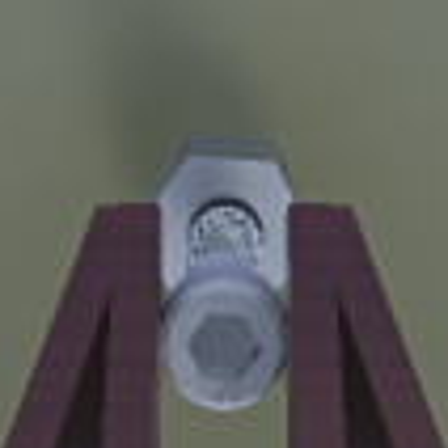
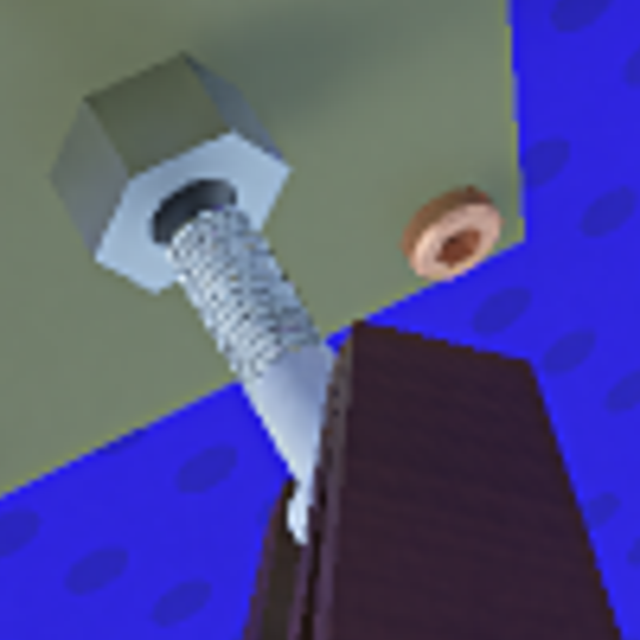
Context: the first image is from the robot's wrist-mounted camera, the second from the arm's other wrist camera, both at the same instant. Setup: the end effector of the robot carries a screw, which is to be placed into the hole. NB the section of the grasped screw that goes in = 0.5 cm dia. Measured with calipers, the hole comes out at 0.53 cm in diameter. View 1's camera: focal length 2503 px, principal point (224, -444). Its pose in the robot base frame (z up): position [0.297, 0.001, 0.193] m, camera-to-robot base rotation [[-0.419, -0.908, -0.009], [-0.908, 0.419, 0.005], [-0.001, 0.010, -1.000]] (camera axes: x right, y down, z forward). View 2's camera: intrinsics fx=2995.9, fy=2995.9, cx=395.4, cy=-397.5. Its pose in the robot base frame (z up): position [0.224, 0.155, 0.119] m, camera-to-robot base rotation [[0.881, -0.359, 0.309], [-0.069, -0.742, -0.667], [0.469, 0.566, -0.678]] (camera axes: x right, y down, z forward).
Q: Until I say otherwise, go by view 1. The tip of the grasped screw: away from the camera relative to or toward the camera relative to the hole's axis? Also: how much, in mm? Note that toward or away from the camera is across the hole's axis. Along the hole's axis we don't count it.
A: 0 mm
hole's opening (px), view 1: (225, 233)
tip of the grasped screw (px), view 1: (224, 242)
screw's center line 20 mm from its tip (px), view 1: (223, 338)
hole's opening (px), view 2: (193, 213)
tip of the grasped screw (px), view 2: (209, 238)
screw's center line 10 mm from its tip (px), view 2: (290, 374)
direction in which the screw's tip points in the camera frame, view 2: [-0.47, -0.56, 0.68]
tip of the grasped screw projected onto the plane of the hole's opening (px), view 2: (193, 212)
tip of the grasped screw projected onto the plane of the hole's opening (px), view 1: (224, 233)
